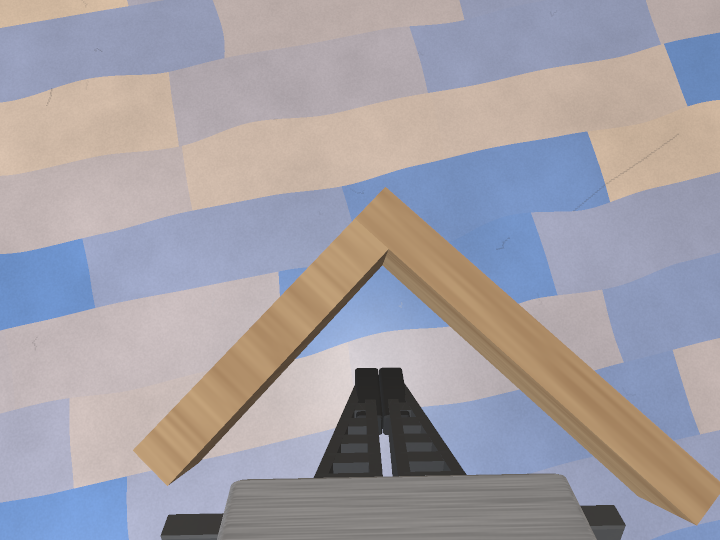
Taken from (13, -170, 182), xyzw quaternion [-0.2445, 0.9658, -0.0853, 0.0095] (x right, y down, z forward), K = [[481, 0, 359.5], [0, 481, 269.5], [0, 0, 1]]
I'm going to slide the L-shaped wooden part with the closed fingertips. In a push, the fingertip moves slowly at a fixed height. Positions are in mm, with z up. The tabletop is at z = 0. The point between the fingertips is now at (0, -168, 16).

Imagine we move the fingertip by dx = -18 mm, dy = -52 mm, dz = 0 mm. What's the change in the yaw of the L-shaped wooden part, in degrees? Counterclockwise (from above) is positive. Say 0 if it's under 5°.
0
